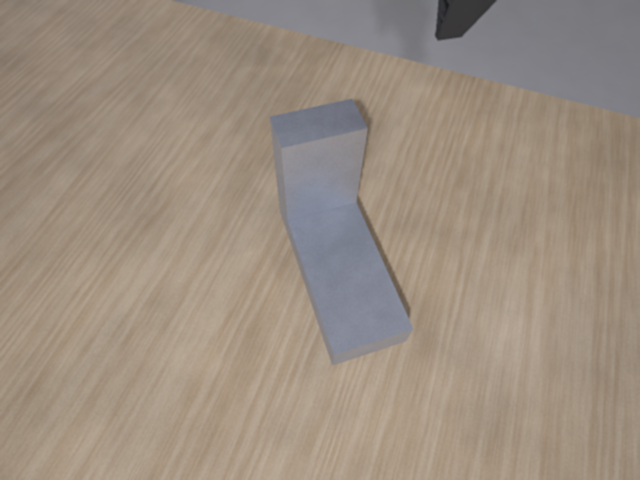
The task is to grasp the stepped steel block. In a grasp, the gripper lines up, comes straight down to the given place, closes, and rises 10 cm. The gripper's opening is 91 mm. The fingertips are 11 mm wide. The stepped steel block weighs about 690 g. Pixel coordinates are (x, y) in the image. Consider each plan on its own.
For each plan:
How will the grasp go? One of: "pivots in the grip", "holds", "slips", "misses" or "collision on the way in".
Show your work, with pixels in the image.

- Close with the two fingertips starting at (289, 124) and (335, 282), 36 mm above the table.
Way in: clear.
The fingers overlap it by 33 mm from their tips.
Width at the pads: 18 mm
Once gripped, the pads press on it head-on.
Weight: about 690 g
Center of mass: (331, 227), 22 mm horizontally from the middle of where it's gripped
The pads can hold that.
Answer: holds

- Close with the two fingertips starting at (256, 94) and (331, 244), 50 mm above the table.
Way in: clear.
The fingers overlap it by 19 mm from their tips.
Width at the pads: 18 mm
Once gripped, the pads press on it head-on.
Weight: about 690 g
Center of mass: (331, 227), 27 mm horizontally from the middle of where it's gripped
The pads can hold that.
Answer: holds
